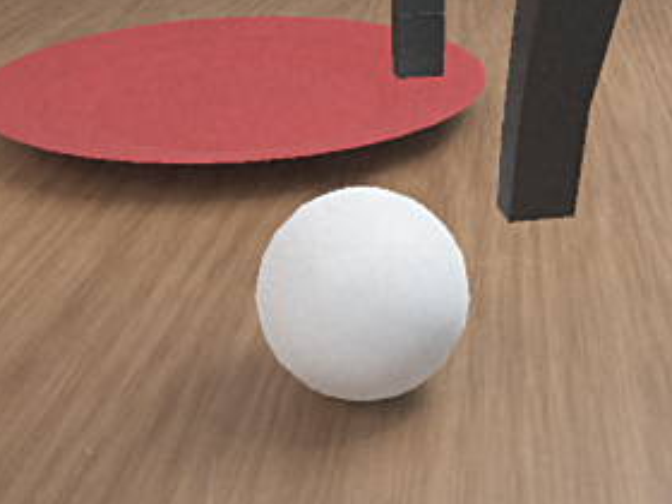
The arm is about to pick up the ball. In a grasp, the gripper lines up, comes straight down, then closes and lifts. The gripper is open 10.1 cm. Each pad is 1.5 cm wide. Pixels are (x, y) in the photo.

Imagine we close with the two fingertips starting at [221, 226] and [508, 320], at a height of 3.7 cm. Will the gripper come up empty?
No.
